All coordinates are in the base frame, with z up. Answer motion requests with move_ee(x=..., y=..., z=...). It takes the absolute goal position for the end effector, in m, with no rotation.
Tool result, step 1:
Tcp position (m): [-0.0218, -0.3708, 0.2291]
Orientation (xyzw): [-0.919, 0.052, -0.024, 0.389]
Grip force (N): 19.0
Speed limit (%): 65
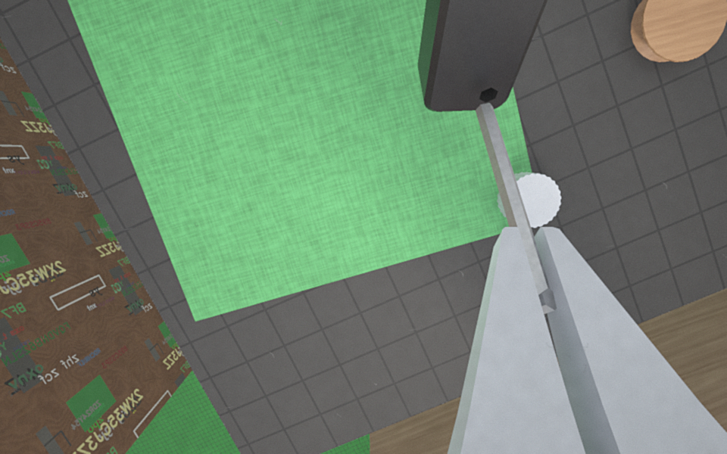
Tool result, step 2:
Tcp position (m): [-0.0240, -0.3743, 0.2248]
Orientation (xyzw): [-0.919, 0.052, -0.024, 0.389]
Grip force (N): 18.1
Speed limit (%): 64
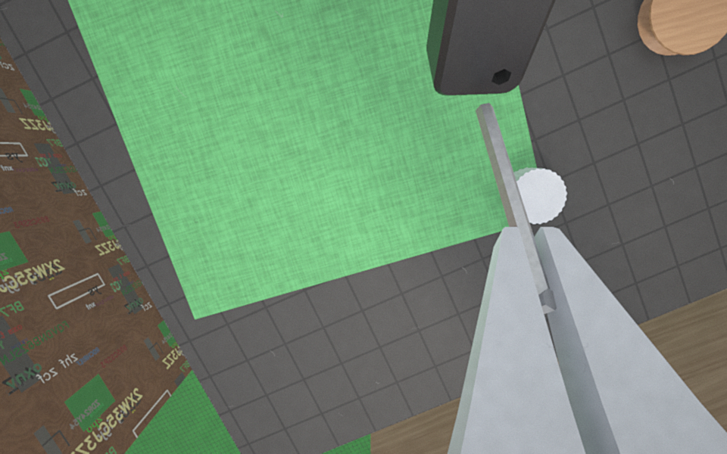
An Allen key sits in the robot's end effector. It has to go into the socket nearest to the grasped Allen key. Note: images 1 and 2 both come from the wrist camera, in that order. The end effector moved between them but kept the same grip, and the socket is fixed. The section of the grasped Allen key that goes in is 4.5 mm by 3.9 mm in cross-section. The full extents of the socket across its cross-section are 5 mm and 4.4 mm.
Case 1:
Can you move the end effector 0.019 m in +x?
move_ee(x=-0.0050, y=-0.3743, z=0.2248)

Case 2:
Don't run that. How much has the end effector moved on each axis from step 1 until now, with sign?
[-0.0022, -0.0035, -0.0043]

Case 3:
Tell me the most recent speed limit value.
64%
